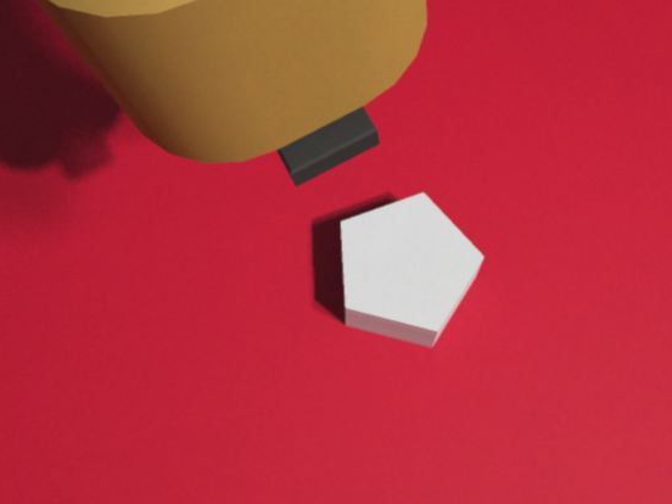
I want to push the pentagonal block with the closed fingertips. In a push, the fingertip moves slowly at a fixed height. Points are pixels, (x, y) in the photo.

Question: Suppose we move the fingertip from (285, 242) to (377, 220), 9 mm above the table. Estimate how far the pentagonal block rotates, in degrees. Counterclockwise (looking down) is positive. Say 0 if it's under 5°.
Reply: -29
